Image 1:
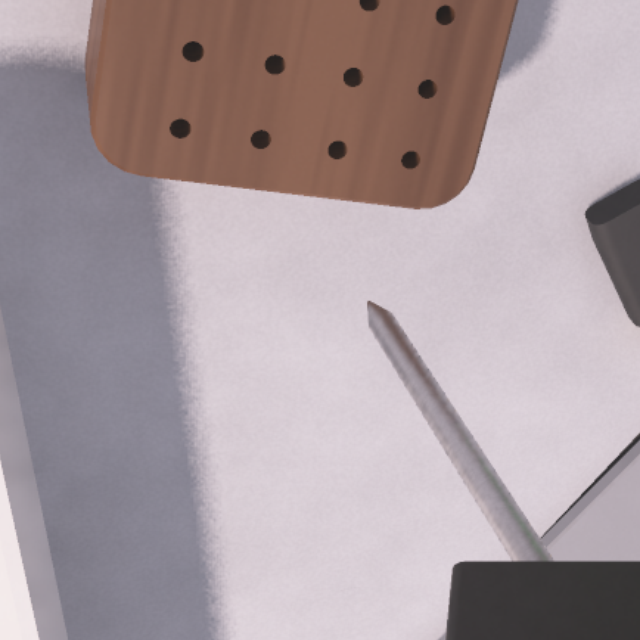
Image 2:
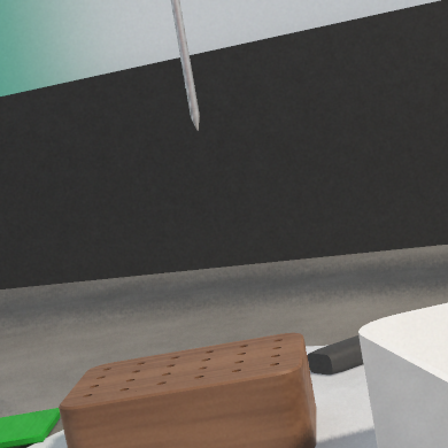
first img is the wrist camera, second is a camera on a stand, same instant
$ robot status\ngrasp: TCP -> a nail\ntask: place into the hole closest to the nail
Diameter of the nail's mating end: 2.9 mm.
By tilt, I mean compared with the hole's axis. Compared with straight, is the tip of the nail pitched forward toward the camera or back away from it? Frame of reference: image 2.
The tip is pitched forward toward the camera.

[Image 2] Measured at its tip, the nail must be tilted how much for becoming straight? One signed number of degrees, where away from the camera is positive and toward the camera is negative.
+6°

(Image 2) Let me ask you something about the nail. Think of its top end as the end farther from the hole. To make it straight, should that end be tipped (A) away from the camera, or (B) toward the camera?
B

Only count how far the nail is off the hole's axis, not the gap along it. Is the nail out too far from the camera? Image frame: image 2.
No

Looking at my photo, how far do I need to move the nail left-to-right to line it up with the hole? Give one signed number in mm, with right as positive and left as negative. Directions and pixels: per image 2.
-0.8 mm

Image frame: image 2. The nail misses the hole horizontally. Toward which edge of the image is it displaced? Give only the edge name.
right

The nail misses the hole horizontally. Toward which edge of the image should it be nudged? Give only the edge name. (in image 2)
left
